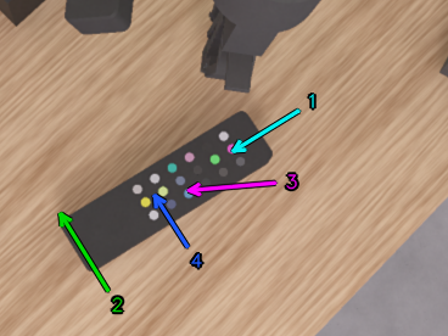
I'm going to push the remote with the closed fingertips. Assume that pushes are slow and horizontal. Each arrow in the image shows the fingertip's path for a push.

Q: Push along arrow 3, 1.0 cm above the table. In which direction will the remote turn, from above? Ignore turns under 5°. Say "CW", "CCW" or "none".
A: CCW
